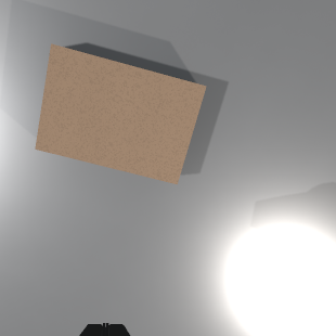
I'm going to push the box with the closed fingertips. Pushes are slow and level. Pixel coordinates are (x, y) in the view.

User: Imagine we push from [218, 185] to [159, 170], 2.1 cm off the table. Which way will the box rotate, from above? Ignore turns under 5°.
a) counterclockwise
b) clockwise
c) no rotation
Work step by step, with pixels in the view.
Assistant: In the view, it goes mostly left.
The center of mass is at [118, 117].
The push's line passes below the center of mass.
Pushing left, below the center of mass, turns it clockwise.
Answer: b
